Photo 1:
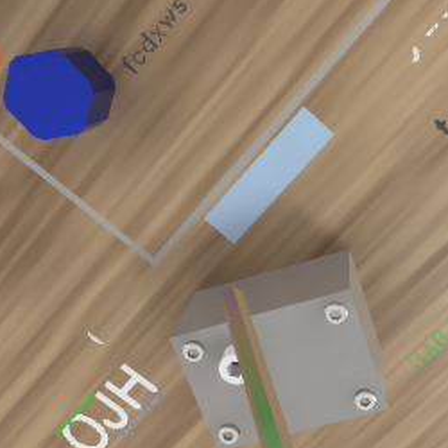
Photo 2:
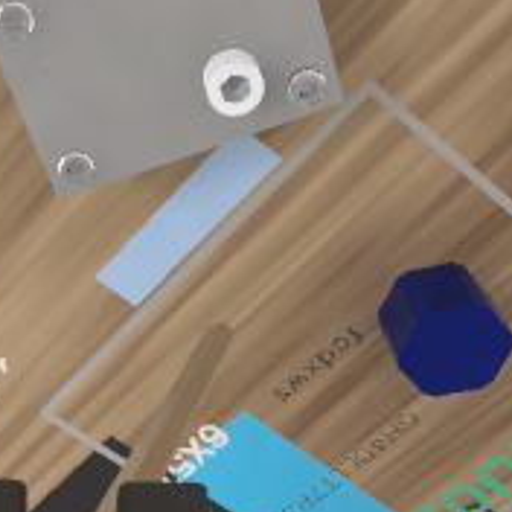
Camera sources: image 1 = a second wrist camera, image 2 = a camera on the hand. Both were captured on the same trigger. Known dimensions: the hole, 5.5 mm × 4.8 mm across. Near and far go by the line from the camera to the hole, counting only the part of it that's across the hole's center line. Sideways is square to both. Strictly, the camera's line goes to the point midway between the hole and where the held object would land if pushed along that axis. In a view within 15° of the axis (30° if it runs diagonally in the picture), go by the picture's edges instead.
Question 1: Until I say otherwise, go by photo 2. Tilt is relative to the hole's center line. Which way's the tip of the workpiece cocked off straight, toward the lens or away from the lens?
Away
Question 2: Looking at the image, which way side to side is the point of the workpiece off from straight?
Right
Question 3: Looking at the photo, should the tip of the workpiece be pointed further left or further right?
It should be pointed further left.
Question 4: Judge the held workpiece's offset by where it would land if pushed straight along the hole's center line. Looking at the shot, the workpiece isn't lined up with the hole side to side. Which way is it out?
Left
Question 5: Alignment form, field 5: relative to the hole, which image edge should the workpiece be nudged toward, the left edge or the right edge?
Right edge
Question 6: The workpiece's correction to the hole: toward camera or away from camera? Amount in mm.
Toward camera, 30.8 mm.
